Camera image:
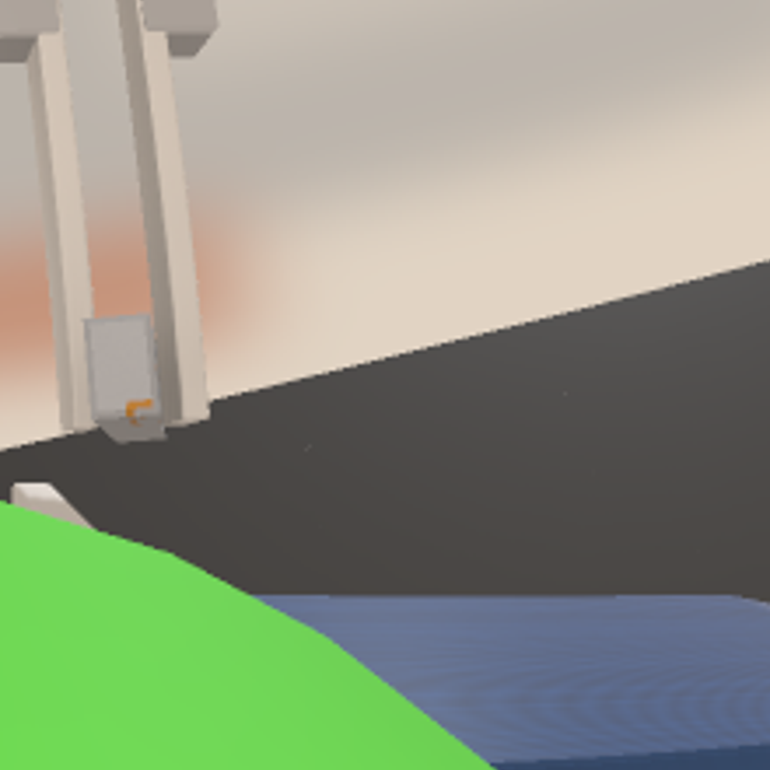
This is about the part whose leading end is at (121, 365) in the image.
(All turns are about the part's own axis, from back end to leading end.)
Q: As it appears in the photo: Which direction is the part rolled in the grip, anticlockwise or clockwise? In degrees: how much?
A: 0°
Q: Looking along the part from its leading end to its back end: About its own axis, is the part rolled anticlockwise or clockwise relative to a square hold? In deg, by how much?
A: 0°
